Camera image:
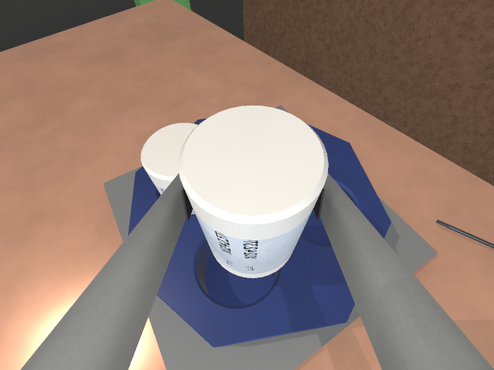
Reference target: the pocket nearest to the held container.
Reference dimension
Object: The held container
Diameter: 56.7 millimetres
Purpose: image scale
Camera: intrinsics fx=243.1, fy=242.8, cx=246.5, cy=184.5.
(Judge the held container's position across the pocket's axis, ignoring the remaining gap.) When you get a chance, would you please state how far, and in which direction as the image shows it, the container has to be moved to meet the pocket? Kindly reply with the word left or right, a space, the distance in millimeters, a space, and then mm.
left 11.9 mm

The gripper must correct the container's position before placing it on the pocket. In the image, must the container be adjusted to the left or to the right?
To the left

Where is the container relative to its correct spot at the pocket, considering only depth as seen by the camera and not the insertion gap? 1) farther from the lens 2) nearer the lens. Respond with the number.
1

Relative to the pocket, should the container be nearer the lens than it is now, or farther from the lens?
Nearer

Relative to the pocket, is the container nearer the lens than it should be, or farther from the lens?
Farther
